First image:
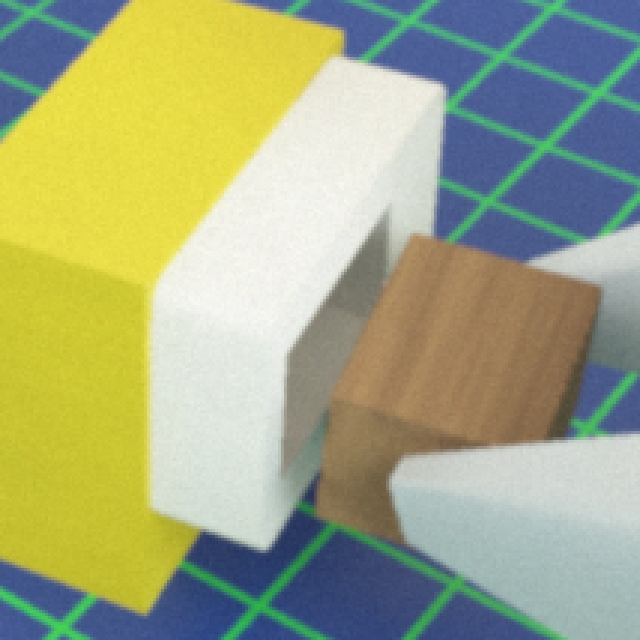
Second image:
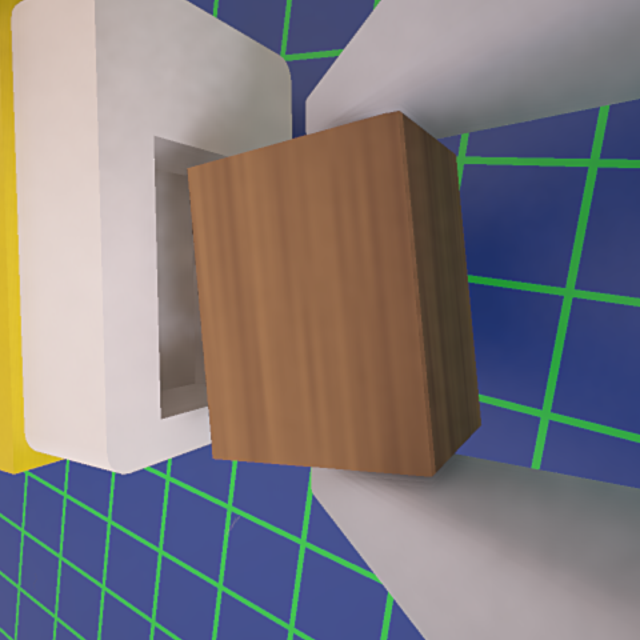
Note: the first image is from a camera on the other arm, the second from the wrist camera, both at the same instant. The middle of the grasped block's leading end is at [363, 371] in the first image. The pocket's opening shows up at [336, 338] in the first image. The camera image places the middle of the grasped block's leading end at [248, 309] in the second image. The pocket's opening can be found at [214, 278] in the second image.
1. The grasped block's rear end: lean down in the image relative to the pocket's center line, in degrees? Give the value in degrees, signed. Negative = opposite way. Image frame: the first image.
-1
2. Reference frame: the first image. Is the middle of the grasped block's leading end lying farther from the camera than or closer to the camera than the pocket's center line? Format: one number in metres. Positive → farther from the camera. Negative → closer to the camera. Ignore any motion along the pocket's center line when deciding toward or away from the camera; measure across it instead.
-0.0031
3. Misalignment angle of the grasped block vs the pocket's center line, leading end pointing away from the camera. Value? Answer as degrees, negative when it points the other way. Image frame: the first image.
-6
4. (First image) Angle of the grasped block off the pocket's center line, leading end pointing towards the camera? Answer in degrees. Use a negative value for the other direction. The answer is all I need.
6
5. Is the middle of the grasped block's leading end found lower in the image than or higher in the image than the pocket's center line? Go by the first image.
Lower
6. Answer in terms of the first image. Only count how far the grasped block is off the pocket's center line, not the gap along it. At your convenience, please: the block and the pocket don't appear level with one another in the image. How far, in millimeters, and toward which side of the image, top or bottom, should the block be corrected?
Toward the top, 3.2 mm
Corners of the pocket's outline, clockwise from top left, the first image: [391, 199], [381, 323], [279, 481], [285, 354]
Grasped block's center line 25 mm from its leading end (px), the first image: [542, 425]
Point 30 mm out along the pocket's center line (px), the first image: [543, 405]
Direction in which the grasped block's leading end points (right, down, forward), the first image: [-0.92, -0.26, 0.30]
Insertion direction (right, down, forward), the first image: [-0.88, -0.27, 0.39]
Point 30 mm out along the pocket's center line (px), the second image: [415, 272]
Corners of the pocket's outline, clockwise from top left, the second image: [153, 135], [258, 165], [262, 391], [160, 419]
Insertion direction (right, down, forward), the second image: [-0.81, -0.01, 0.59]
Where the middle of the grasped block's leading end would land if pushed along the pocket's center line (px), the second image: [216, 309]
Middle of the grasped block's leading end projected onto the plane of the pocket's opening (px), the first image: [323, 358]
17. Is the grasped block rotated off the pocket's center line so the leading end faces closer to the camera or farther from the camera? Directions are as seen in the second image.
Closer
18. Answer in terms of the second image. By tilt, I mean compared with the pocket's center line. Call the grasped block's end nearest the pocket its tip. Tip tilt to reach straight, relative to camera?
3° away from the camera.
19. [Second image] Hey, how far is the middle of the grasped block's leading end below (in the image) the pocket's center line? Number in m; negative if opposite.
0.0044
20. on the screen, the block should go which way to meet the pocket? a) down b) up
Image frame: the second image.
b
